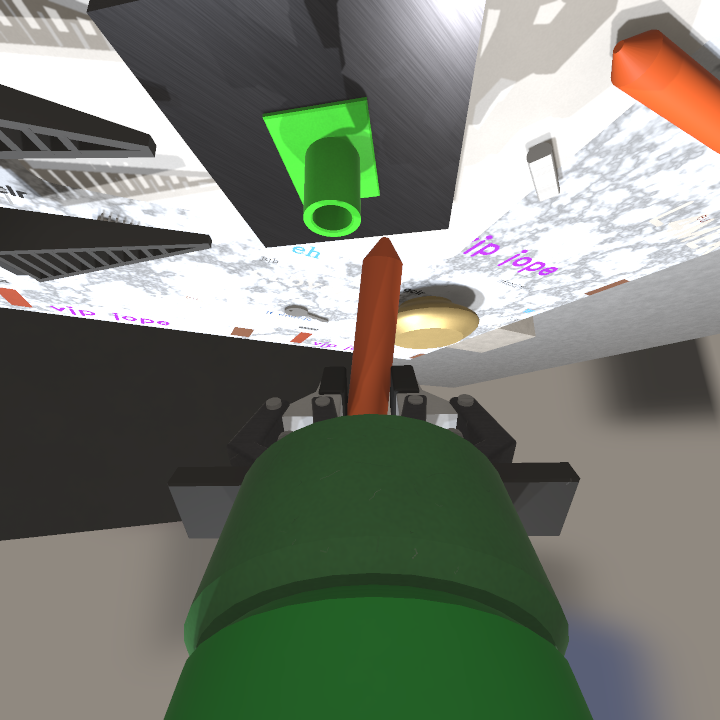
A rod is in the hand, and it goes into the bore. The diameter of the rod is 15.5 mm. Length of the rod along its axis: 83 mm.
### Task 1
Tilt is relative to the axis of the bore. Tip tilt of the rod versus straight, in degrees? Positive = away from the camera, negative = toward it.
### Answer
-13°
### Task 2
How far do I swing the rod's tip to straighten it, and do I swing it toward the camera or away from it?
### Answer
13°, away from the camera
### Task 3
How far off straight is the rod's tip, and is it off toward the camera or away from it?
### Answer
13°, toward the camera
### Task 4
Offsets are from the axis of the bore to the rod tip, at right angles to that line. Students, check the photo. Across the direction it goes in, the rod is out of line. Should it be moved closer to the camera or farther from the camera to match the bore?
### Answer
Farther
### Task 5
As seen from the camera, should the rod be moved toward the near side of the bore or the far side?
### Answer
far
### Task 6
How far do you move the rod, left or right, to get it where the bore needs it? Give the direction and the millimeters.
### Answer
20.5 mm left
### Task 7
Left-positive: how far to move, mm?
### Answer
20.5 mm
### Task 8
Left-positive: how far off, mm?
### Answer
-20.5 mm
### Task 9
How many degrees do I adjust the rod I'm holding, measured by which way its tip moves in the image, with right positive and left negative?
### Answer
-7°
